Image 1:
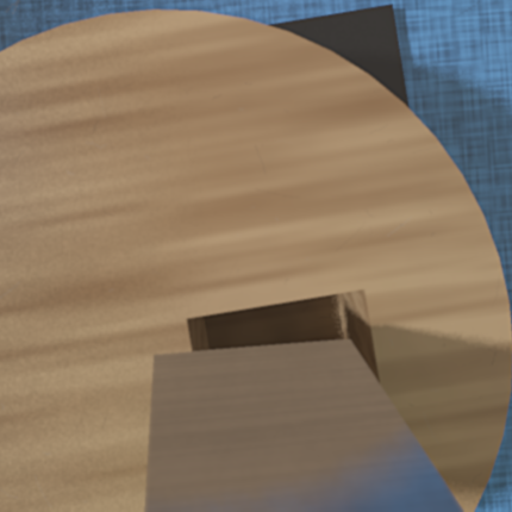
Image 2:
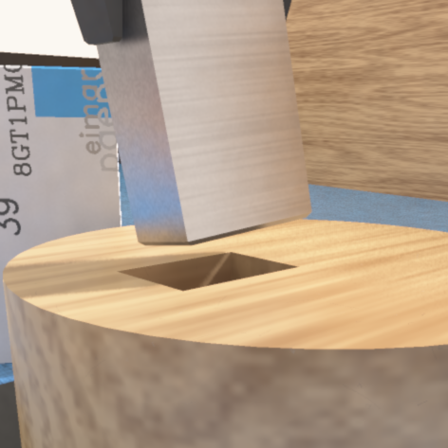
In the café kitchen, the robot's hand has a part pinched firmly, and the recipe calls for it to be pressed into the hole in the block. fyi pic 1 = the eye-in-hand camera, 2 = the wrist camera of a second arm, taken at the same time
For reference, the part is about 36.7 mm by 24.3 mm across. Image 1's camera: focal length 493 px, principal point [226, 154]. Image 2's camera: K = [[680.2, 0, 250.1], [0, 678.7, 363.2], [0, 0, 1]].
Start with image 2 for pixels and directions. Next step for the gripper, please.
Tilt the part's rear end 10° right and 4° towards the camera, pivoting on its leading end. Turn it 8° counterclockwise, as seen from its rear end. Move the part 4 mm left and 7 mm towards the camera. Then slide it straight in.
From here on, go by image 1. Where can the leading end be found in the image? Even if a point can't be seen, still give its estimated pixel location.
[253, 401]
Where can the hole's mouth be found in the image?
[285, 362]
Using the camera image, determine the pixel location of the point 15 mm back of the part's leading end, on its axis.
[268, 462]
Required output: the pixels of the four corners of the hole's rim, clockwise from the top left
[186, 318], [364, 289], [383, 407], [206, 436]
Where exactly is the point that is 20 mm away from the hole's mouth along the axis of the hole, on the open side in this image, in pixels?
[299, 415]
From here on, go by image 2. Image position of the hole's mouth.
[210, 269]
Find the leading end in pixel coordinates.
[225, 231]
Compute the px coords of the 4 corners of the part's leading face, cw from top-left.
[145, 245], [254, 220], [305, 217], [190, 245]
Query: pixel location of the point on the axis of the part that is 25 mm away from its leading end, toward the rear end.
[207, 127]
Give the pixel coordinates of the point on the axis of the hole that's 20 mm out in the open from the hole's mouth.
[209, 185]
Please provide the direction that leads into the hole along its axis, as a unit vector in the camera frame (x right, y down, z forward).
[-0.02, 0.94, 0.35]
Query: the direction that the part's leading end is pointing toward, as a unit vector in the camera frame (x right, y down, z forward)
[0.16, 0.94, 0.28]
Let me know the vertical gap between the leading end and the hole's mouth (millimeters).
8
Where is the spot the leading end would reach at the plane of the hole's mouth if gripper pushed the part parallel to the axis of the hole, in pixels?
[225, 263]
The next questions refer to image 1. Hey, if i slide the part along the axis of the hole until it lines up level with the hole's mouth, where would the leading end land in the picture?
[251, 381]
